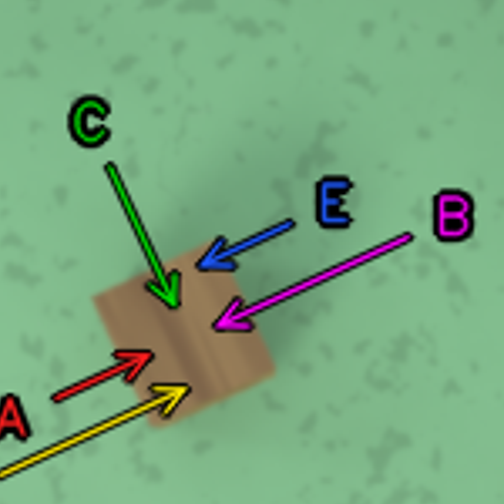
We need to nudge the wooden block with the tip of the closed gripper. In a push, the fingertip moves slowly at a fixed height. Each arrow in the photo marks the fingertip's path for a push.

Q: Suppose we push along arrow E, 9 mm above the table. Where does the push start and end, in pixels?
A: From (290, 223) to (202, 264)

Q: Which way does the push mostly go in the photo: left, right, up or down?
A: left

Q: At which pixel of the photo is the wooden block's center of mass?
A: (188, 338)

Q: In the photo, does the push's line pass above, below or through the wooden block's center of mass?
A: Above it

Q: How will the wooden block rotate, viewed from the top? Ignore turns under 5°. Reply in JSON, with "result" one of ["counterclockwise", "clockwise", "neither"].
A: {"result": "counterclockwise"}
